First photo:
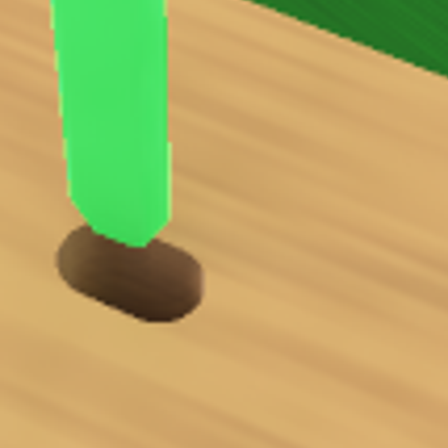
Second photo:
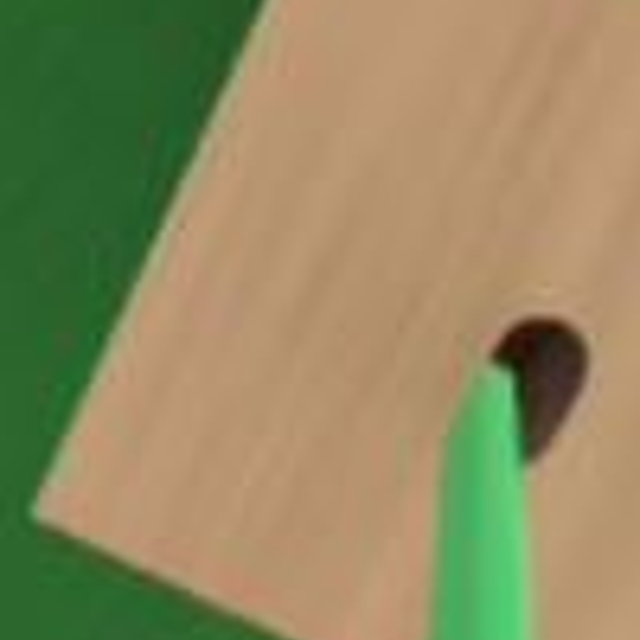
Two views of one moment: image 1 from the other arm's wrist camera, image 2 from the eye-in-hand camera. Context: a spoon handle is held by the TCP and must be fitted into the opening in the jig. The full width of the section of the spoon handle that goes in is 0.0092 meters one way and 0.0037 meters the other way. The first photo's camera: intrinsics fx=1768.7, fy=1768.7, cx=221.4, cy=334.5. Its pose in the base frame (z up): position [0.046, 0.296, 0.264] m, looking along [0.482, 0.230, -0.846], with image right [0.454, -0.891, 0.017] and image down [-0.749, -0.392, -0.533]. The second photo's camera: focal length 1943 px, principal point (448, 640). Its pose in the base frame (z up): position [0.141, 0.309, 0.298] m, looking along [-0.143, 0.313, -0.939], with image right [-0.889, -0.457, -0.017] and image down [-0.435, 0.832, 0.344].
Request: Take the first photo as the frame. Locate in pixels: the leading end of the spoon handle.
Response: (120, 230)
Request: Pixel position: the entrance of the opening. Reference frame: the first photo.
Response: (131, 271)
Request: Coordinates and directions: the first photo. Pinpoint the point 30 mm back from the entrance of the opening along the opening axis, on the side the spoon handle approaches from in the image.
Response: (120, 37)
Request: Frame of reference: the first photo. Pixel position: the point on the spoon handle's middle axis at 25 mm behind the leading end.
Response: (110, 39)
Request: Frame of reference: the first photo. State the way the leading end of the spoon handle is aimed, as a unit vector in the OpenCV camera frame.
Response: [-0.02, 0.53, 0.85]
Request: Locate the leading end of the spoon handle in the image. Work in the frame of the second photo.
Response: (475, 404)
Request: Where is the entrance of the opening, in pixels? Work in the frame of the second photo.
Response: (525, 392)
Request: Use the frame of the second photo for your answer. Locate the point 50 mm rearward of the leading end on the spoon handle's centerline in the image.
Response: (473, 596)
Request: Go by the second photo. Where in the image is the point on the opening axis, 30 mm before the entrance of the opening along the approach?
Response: (534, 489)
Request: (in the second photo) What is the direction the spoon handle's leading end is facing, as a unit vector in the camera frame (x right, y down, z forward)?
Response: [0.02, -0.35, 0.94]
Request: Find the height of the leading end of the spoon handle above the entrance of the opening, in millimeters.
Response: 0 mm
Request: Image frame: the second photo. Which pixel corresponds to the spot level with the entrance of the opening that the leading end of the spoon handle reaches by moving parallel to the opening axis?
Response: (475, 404)
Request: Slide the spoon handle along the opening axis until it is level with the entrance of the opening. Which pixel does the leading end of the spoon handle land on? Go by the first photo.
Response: (121, 231)
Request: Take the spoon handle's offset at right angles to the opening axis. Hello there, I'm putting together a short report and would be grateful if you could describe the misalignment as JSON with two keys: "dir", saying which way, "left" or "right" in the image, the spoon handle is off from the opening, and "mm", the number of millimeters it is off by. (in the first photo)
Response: {"dir": "left", "mm": 1}
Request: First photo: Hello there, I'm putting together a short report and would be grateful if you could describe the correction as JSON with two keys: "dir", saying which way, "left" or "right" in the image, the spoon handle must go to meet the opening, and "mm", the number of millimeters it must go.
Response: {"dir": "right", "mm": 1}
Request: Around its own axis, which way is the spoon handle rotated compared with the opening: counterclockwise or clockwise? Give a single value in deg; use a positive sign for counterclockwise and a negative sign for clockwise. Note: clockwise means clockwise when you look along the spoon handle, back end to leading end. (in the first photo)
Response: +3
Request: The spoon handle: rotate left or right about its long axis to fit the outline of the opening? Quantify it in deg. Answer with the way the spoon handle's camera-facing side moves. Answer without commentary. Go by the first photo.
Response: Left, 3 deg
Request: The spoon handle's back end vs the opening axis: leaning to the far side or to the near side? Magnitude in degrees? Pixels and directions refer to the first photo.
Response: 0 deg
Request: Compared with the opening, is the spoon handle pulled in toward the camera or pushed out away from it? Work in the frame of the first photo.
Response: Pushed out
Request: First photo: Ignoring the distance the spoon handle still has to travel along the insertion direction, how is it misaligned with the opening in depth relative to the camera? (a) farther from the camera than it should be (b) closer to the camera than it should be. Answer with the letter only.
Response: a
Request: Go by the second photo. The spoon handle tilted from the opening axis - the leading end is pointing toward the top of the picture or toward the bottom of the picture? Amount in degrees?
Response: 0 deg
